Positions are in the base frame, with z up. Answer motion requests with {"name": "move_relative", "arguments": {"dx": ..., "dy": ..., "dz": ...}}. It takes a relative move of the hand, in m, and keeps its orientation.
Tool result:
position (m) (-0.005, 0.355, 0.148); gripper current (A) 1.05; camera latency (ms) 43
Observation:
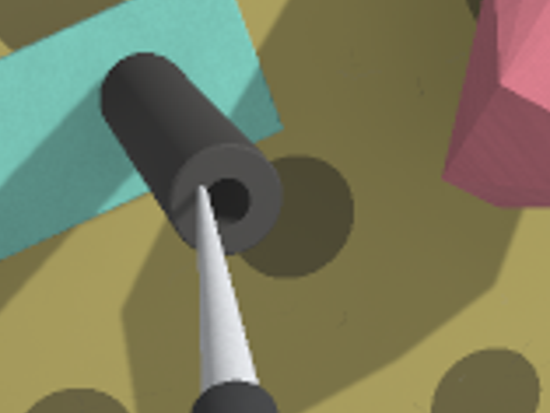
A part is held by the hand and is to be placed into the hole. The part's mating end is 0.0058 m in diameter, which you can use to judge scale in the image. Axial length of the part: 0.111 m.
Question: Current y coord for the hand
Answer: 0.355
